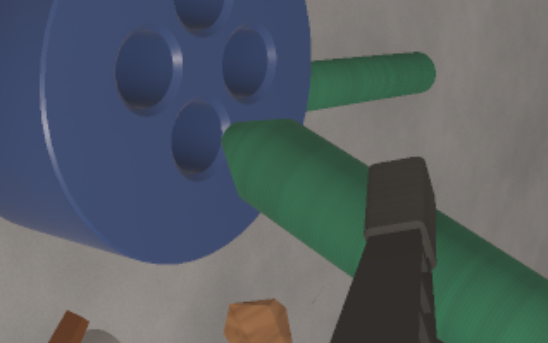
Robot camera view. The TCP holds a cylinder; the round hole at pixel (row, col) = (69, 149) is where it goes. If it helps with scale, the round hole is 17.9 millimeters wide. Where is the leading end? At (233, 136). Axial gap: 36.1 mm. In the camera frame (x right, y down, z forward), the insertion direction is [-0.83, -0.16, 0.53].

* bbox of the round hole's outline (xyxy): [120, 30, 177, 109]
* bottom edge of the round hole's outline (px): (145, 109)
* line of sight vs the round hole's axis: 43°
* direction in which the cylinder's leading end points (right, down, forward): [-0.74, -0.49, 0.46]
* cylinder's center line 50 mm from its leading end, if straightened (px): (471, 171)
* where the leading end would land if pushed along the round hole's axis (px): (108, 118)
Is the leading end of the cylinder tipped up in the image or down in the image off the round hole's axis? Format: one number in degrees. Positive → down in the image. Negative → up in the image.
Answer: -20
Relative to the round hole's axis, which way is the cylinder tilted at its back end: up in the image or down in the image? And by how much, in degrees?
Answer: down, 20°
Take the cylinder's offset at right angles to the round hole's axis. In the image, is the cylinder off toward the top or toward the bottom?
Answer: Bottom
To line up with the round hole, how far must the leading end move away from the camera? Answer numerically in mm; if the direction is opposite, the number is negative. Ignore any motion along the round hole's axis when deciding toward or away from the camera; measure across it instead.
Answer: 11
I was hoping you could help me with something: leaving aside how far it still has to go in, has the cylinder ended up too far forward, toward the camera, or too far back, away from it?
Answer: forward
